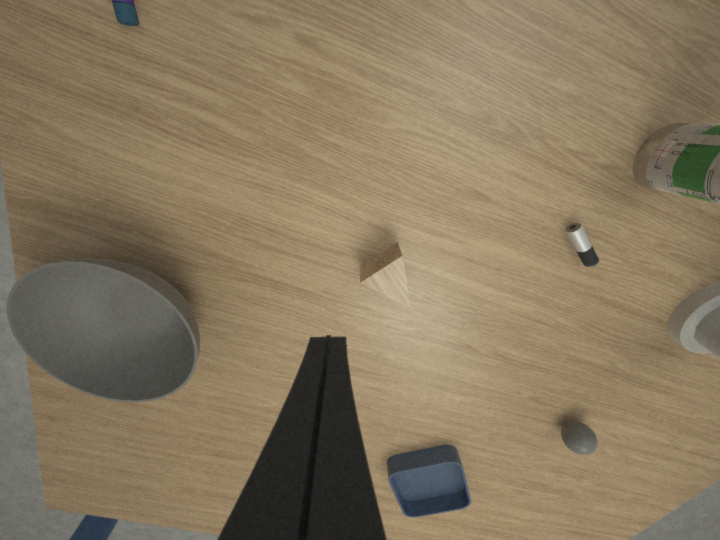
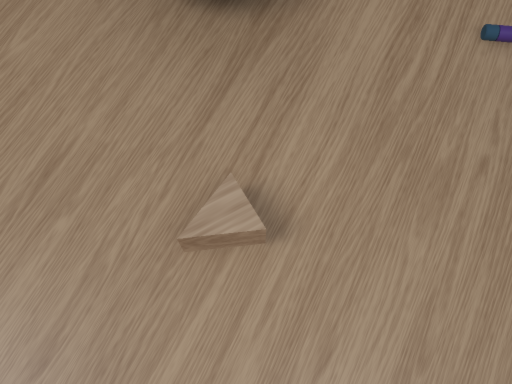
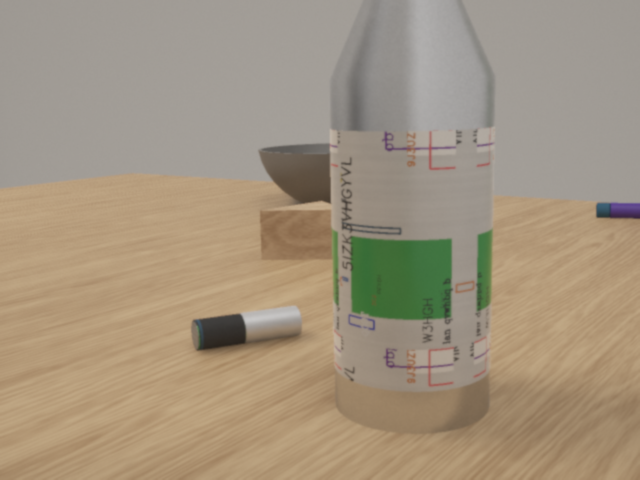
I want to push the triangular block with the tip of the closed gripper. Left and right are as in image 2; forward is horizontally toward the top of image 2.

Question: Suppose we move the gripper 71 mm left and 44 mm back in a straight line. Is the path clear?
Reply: Yes.
